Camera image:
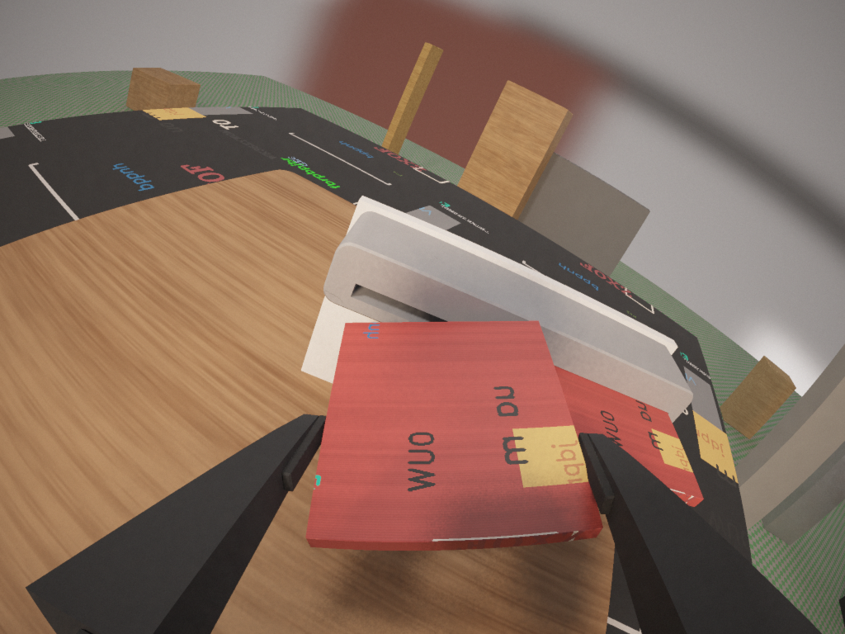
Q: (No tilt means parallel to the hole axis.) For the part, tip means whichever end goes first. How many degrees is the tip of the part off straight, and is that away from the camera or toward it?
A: 5°, toward the camera
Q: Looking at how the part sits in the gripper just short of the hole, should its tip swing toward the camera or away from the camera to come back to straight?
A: Its tip should swing 5° away from the camera.
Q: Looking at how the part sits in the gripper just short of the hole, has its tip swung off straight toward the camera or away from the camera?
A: Its tip has swung 5° toward the camera.
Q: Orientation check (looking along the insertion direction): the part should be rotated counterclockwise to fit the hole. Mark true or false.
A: False
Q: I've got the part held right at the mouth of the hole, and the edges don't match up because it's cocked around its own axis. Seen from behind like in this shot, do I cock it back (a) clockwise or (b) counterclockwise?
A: a
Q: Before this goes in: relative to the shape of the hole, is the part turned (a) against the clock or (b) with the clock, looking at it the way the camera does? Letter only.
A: a
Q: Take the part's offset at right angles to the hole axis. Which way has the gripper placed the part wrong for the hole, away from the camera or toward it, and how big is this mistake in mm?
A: Toward the camera, 3 mm.
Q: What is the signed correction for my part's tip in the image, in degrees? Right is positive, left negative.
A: 6°
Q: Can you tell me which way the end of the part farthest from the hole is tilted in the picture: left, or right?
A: Right
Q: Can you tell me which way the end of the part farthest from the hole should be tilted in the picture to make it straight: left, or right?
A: Left
